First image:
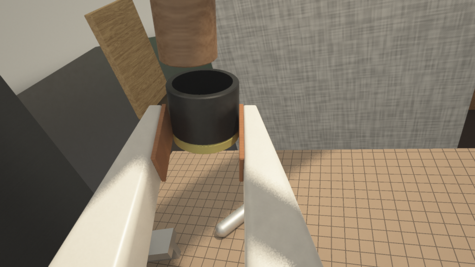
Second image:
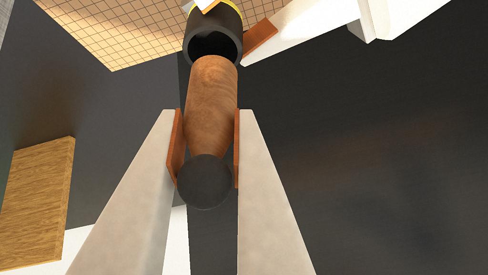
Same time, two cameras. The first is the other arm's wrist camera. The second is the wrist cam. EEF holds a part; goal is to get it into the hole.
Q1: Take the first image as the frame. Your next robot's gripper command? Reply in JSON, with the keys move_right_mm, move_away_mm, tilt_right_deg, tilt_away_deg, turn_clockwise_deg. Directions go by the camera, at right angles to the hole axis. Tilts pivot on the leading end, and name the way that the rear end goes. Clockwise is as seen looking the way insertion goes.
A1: {"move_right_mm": 4.2, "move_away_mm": -2.3, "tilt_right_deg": 0, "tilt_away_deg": 0, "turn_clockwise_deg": 0}
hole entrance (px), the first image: (202, 81)
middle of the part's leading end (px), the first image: (188, 57)
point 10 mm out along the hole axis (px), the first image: (200, 54)
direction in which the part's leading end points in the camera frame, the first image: [0.00, 0.83, 0.56]
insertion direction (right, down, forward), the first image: [0.00, 0.83, 0.56]
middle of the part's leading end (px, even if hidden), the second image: (214, 73)
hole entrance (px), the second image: (212, 52)
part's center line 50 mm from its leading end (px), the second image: (205, 172)
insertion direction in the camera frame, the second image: [0.00, -0.81, 0.59]
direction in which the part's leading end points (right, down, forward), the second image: [0.00, -0.81, 0.59]
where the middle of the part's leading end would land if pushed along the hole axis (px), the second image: (215, 60)
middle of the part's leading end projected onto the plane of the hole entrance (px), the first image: (191, 79)
